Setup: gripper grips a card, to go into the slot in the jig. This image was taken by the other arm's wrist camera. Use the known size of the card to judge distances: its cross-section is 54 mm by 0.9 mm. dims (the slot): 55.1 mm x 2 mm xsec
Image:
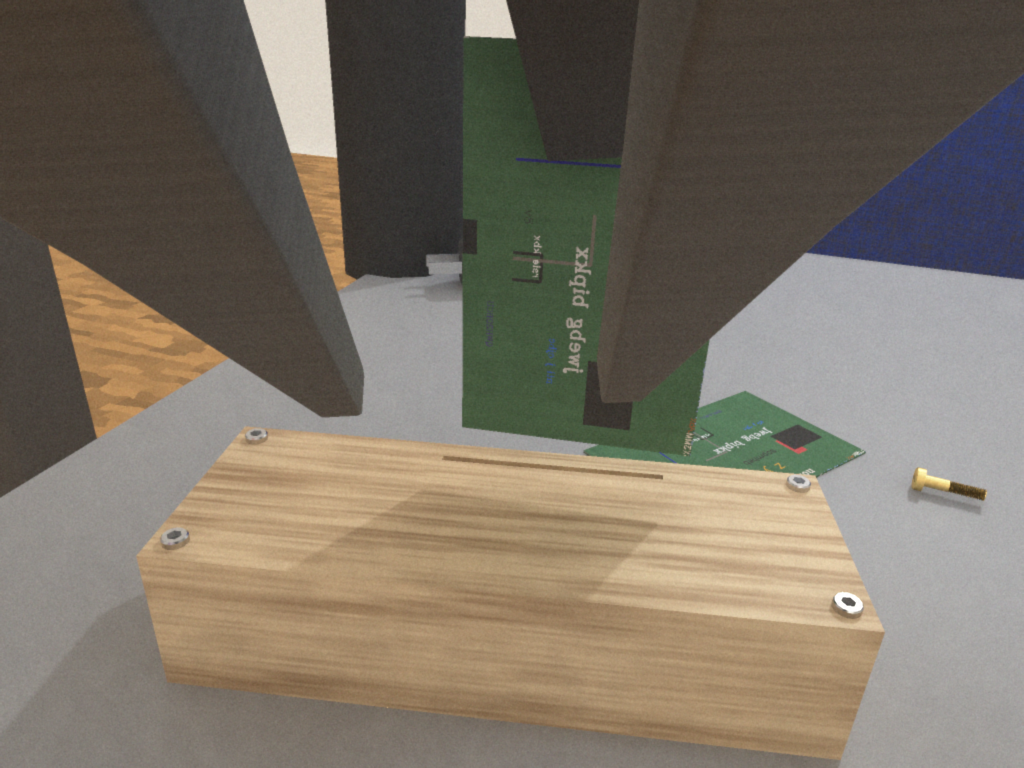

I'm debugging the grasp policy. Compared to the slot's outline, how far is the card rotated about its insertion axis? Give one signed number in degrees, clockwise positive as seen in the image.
5°

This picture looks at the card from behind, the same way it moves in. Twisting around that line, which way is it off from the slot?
Clockwise.

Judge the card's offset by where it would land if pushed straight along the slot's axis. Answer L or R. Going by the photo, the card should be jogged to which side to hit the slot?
L

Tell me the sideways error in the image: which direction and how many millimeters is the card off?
Right, 5 mm

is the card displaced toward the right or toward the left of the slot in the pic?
toward the right

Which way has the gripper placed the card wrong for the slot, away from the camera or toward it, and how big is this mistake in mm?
Toward the camera, 5 mm.

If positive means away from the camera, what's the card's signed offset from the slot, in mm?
-5 mm
